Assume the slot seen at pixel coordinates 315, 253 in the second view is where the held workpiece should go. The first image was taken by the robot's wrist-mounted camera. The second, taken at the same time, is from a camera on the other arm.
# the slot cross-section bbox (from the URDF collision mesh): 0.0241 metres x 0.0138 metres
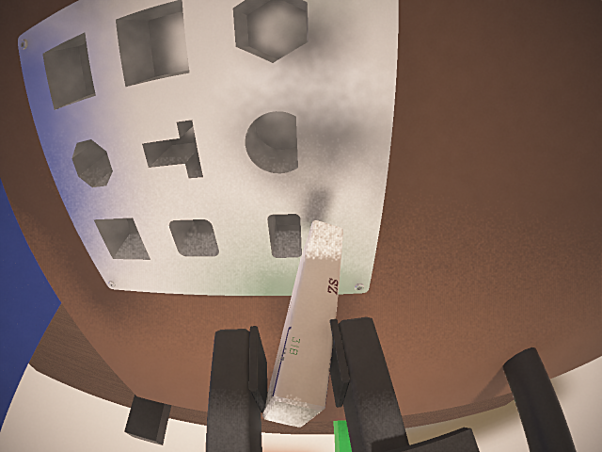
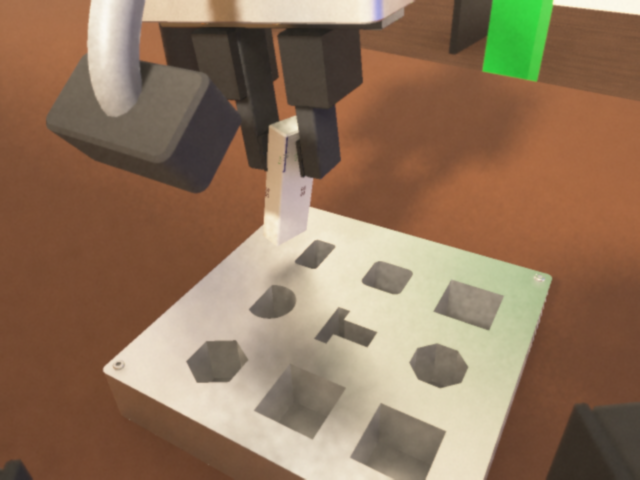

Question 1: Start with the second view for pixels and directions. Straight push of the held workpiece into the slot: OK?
Not yet. Tilt the held workpiece's rear end 8° left and 5° to the far side, pivoting on its tip. Turn it 15° counterclockwise, as seen from its rear end. Move the held workpiece 15.4 mm right and 3.4 mm to the near side. Then push it straight in.
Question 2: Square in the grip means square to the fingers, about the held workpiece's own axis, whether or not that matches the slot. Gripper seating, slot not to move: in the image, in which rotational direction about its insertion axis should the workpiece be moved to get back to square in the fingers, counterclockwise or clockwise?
Counterclockwise
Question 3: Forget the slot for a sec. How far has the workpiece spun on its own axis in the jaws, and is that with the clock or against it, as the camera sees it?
15 degrees with the clock
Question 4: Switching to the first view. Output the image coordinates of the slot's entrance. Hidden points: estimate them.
(285, 237)
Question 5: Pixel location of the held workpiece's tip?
(320, 244)
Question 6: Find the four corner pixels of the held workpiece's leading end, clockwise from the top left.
(315, 220), (341, 228), (326, 265), (302, 259)
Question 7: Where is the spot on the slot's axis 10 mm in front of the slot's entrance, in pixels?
(284, 252)
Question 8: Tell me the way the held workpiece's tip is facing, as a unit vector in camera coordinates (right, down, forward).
[0.16, -0.59, 0.79]
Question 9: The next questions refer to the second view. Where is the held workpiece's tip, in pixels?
(285, 233)
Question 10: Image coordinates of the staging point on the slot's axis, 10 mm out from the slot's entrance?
(314, 238)
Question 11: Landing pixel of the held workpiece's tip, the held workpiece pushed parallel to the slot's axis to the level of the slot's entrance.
(286, 252)
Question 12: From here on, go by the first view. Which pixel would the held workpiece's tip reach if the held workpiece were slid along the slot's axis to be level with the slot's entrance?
(319, 225)
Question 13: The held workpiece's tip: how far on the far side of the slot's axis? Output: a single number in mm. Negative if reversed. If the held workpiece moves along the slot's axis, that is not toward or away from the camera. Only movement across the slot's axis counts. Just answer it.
-6.1
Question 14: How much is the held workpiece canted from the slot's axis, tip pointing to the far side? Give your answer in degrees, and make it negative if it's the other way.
0
